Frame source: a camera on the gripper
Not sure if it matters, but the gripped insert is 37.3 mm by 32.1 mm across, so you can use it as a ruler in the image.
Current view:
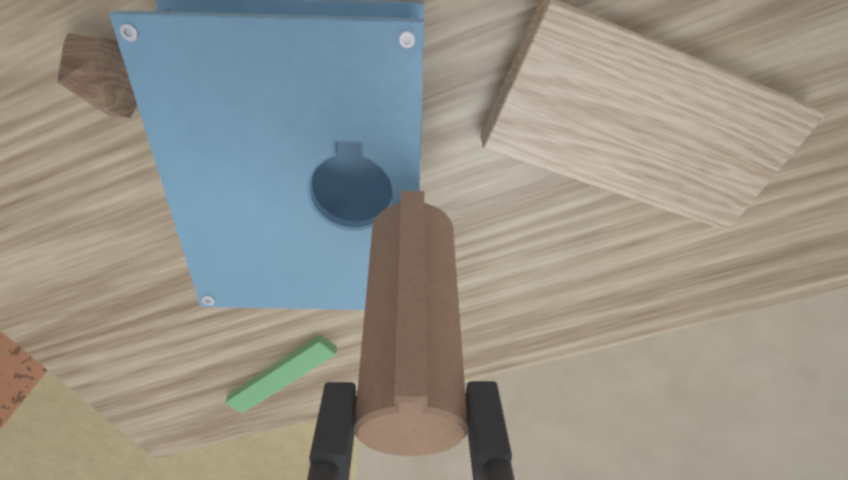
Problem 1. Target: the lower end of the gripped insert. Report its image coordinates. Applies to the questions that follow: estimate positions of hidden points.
[412, 230]

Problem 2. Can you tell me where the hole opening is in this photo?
[350, 194]

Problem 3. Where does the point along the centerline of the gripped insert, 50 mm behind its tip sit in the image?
[411, 338]

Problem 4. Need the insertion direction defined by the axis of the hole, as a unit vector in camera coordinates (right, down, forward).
[0.00, -0.57, 0.82]

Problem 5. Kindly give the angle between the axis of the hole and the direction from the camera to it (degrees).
30°

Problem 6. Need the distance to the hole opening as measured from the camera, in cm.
20.2 cm

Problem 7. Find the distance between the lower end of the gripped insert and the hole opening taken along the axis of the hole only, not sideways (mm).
12.0 mm

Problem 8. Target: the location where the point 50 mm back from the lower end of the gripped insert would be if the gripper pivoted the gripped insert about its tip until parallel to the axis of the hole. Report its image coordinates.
[409, 318]

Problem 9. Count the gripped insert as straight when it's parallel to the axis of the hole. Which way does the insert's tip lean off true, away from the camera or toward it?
Toward

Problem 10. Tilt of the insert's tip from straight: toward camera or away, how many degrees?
Toward, 11°

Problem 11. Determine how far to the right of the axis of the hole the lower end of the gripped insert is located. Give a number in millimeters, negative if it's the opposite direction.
26.4

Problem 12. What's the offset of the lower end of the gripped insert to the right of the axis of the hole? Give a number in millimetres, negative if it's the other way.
26.4

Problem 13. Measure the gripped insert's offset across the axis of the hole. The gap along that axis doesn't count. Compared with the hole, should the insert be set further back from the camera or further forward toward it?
Further forward

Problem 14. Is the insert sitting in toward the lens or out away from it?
out

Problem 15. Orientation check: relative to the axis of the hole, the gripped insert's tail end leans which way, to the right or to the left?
right

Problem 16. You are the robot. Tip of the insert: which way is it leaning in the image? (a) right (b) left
b
